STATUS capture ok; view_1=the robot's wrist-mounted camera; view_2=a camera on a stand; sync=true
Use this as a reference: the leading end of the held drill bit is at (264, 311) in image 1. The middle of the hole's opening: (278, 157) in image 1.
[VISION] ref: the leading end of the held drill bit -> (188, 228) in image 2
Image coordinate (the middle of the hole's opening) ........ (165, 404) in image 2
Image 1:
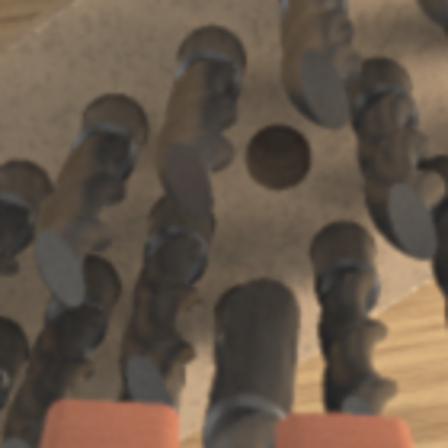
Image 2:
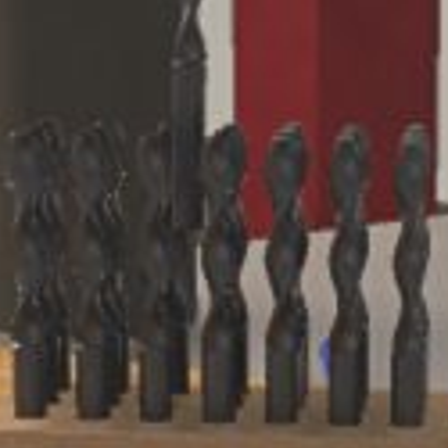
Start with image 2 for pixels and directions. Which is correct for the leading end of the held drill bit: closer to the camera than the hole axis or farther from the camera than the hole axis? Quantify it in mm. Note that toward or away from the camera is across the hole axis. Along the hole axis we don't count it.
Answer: farther, 4.6 mm
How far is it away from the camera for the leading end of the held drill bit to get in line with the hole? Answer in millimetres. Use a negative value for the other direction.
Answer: -4.6
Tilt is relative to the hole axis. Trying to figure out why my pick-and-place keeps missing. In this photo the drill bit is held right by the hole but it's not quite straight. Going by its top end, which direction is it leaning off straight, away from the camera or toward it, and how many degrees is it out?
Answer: Toward the camera, 2°
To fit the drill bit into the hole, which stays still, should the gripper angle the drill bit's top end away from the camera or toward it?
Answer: Angle the top end 2 degrees away from the camera.
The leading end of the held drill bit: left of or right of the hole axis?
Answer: right
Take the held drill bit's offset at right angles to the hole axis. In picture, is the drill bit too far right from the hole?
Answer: Yes
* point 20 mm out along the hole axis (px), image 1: (278, 193)
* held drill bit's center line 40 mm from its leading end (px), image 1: (245, 437)
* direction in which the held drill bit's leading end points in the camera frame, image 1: [0.09, -0.33, 0.94]
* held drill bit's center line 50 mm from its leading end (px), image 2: (190, 20)
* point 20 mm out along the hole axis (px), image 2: (164, 325)
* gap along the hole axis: 43.0 mm
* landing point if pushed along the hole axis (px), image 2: (190, 400)
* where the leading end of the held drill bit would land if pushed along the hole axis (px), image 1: (266, 216)
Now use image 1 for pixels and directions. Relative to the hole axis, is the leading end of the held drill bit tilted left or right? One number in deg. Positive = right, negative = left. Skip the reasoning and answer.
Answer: 2
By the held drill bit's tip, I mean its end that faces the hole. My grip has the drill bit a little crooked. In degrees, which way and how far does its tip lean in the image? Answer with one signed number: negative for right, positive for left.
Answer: -2°
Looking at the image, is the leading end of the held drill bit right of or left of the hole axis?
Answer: left
